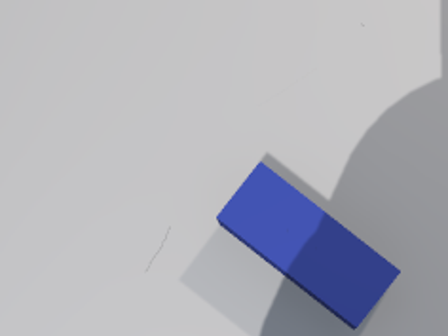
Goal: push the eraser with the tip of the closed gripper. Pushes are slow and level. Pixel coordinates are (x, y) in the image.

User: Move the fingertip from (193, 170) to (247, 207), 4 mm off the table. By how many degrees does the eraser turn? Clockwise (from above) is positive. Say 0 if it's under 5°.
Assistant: 0
